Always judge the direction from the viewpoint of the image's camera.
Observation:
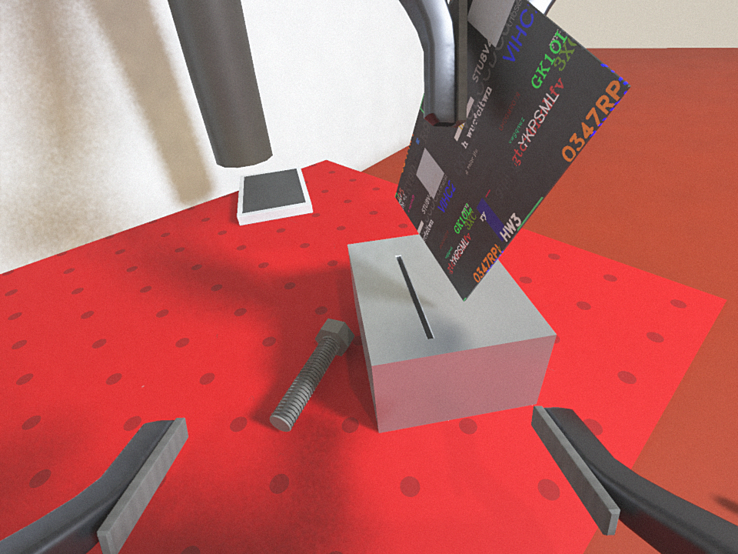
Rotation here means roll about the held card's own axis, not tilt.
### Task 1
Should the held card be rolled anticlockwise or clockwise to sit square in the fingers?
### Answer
Clockwise
